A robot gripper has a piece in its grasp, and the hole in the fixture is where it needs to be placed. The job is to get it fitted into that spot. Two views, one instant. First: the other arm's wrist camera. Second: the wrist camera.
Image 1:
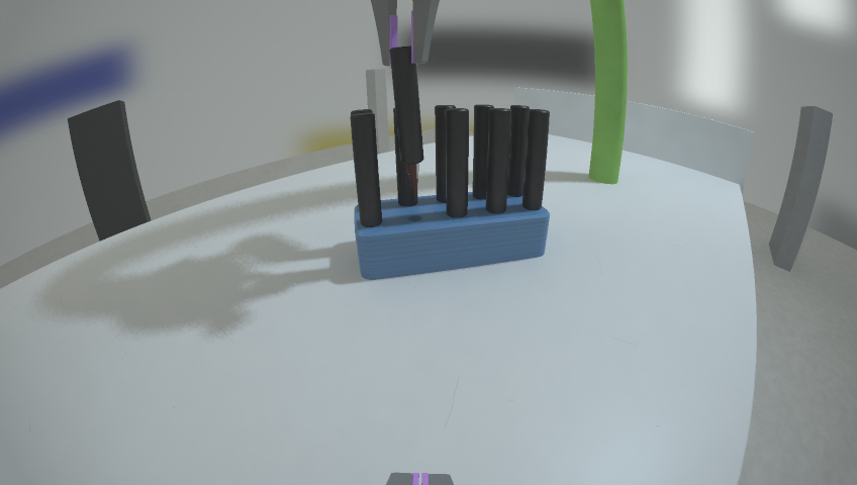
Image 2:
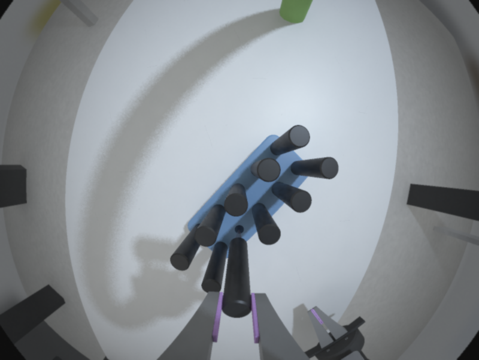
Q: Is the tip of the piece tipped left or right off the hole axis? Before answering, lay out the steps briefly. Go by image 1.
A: Tip at [416, 201]
50 mm back along its center line: [409, 134]
If it were straight, that would be at [413, 133]
The difference has a component of 3.7 px left
At about 1.49 px/mm, that's 3.7 / 1.49 = 2.5 mm
Its rear end leans asin(2.5 / 50) = 3° that way, so its tip points right
So: Right
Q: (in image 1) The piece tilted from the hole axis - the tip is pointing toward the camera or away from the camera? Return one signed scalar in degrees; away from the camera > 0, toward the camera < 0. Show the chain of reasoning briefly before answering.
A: If it were straight, the piece would be seen about 70° from end-on
It's seen about 66° from end-on
Its rear end leans 70 - 66 = 4° toward the camera, so its tip points away from the camera
So: +4
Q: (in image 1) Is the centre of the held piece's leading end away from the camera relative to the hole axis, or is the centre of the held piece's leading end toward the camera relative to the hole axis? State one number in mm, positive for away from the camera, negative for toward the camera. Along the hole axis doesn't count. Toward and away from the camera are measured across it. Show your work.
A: Image 1: tip at [416, 201], hole at [414, 218]
Image 2: tip at [238, 230], hole at [239, 229]
Let g be the gap along the axis, d the offset away from image 1's camera, and s the offset to the right in image 1
s ≈ 1.4 mm
In image 1 it looks 12.4 mm out along the axis: 0.92 g + 0.4 d = 12.4
In image 2 it looks 1.5 mm out along the axis: 0.34 g - 0.73 d - 0.59 s = 1.5
Solving: g = 12.4 mm, d = 2.6 mm
So: +2.6
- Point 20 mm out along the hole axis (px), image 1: [413, 192]
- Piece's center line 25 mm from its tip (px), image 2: [238, 241]
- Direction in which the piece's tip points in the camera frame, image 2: [0.00, -0.10, 0.99]
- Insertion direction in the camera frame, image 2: [0.00, -0.02, 1.00]
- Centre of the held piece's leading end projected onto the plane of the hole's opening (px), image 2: [238, 227]
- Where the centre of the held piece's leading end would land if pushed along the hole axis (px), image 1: [416, 217]
